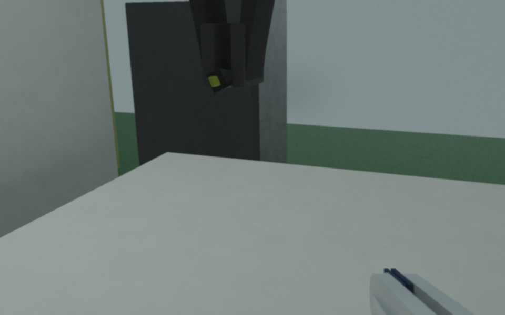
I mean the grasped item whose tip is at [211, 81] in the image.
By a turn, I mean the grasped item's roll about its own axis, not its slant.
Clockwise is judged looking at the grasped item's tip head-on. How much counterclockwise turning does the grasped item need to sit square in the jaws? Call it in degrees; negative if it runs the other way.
-25
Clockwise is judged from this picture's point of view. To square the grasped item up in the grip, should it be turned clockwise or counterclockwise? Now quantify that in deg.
25° clockwise
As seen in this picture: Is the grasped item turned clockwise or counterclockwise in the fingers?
counterclockwise
